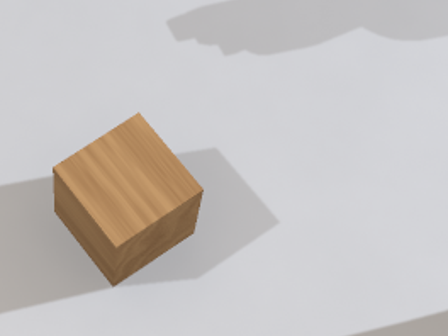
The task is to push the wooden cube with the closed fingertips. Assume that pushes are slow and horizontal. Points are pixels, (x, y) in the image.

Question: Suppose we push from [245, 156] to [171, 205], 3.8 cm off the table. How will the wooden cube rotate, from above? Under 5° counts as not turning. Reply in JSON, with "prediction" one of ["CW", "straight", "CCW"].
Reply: {"prediction": "CW"}
